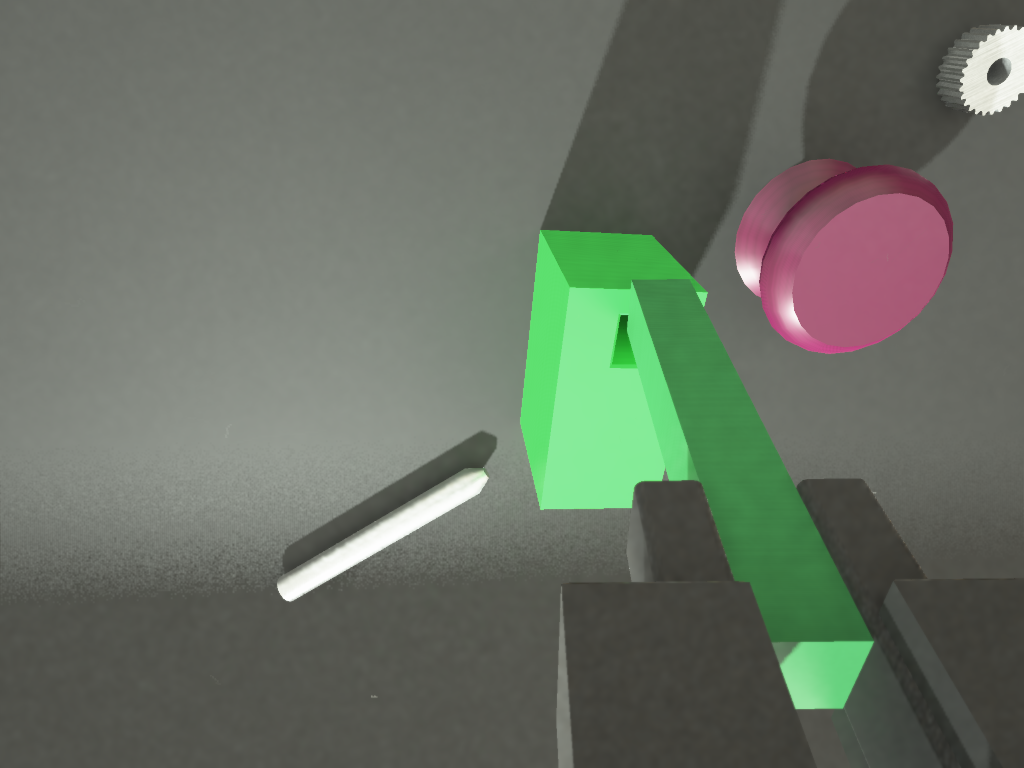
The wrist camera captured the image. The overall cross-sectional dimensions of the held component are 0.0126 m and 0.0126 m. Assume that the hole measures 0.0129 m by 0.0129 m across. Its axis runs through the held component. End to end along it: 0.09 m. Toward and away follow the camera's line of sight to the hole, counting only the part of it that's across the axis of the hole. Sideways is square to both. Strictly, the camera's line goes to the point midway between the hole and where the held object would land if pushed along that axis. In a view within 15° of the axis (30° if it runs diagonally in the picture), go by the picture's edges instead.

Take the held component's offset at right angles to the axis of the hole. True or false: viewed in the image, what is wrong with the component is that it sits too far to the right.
True

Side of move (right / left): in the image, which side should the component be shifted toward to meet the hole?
Left

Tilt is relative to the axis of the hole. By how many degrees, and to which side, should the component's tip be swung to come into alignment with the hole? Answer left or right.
8 degrees, left

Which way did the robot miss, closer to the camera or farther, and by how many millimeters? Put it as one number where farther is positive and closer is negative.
-8.1 mm

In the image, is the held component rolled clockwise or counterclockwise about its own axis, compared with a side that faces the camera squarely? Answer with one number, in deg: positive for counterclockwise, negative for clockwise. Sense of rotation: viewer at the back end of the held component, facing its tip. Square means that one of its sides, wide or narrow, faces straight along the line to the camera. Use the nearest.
-24

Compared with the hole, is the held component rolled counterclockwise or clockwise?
Counterclockwise

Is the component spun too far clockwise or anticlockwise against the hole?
anticlockwise

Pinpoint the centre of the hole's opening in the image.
(643, 341)

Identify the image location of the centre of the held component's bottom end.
(657, 305)

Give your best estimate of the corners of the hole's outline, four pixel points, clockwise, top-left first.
(621, 316), (674, 317), (664, 366), (612, 365)

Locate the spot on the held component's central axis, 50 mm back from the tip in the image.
(712, 448)

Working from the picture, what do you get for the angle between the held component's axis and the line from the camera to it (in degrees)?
29°

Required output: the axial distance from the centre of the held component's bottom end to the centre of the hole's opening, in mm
3.7 mm

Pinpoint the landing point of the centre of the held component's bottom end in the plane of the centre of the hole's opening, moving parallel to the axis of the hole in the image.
(652, 298)

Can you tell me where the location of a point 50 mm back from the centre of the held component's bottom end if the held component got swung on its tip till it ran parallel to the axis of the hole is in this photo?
(754, 430)
